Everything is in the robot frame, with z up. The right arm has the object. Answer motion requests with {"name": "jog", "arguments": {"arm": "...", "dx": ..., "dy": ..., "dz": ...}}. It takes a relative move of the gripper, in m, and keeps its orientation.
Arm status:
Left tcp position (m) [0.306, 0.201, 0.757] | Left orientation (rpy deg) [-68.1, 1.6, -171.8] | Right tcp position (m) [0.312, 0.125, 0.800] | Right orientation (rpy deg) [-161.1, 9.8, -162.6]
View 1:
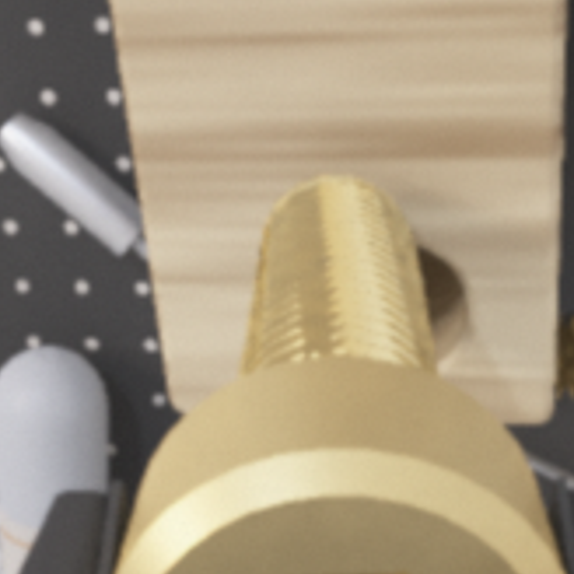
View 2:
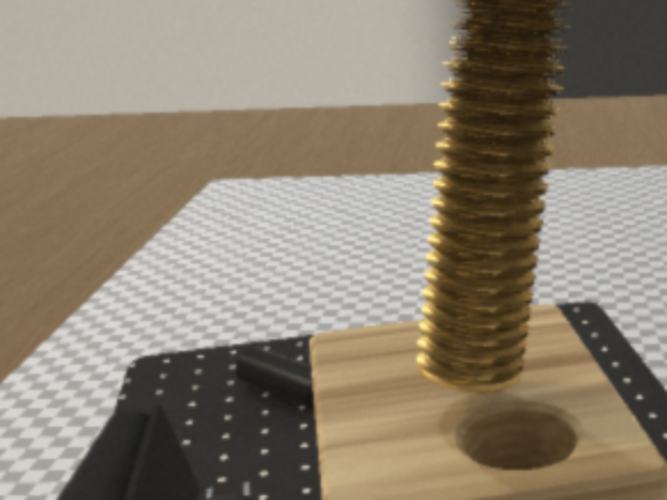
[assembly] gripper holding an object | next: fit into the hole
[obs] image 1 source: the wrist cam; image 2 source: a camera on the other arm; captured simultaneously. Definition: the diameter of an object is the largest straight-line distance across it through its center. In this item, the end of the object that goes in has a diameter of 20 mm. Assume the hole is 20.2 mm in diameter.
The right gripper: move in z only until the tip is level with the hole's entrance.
{"name": "jog", "arguments": {"arm": "right", "dx": 0.000, "dy": 0.000, "dz": -0.007}}
